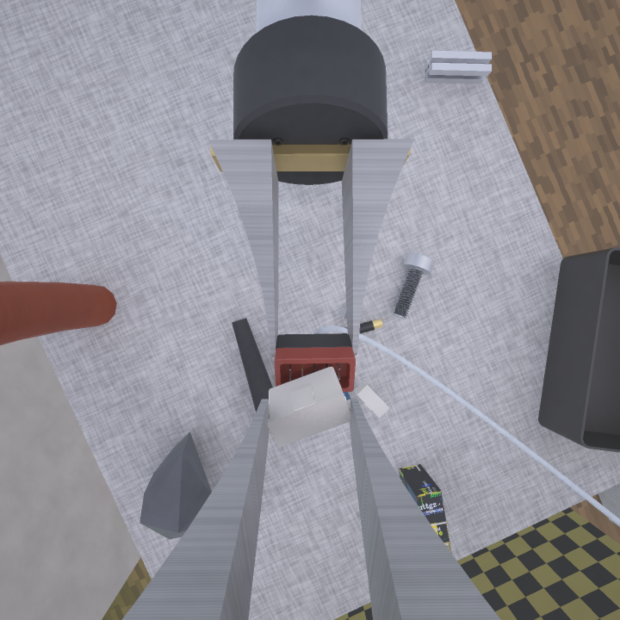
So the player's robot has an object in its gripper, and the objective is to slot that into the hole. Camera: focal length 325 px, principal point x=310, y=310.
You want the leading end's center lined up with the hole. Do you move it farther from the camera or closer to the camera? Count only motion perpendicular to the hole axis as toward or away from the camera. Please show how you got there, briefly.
Leading end at x=305, y=388, hole at x=314, y=376
Gap along the axis ≈ 1.7 mm
Pushed straight in, it lands at x=305, y=386
Its miss has a component of 9.5 px farther from the camera
Scale that way ≈ 1.66 px/mm
Offset = 9.5 / 1.66 = 5.7 mm
=> Closer
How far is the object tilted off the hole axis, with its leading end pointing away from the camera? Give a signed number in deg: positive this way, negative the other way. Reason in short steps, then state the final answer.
If it were straight, the object would be seen about 39° from end-on
It's seen about 39° from end-on
Its tail end leans 39 - 39 = 0°
=> 0
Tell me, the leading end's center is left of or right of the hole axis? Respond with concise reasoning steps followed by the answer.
Leading end at x=305, y=388, hole at x=314, y=376
Gap along the axis ≈ 1.7 mm
Pushed straight in, it lands at x=305, y=386
Its miss has a component of 10.1 px left
Scale that way ≈ 2.05 px/mm
Offset = 10.1 / 2.05 = 4.9 mm
=> Left
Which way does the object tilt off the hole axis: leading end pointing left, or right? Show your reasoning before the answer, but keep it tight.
Leading end at x=305, y=388
20 mm back along its center line: x=309, y=417
If it were straight, that would be at x=305, y=418
The difference has a component of 4.2 px right
At about 2.32 px/mm, that's 4.2 / 2.32 = 1.8 mm
Its tail end leans asin(1.8 / 20) = 5° that way, so its leading end points left
=> Left
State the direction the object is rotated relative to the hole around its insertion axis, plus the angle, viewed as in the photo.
counterclockwise, 20°
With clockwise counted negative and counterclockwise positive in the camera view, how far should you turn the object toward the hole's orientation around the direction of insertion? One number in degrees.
-20°
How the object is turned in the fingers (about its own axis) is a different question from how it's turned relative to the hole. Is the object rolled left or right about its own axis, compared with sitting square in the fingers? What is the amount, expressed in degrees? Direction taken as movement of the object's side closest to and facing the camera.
Left, 20°
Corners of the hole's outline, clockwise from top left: x=279, y=364, x=350, y=362, x=348, y=388, x=280, y=389
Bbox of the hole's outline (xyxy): [279, 362, 350, 389]
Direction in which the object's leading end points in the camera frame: [-0.11, -0.41, 0.90]
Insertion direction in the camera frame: [-0.02, -0.43, 0.90]
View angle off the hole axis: 37°
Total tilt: 5°
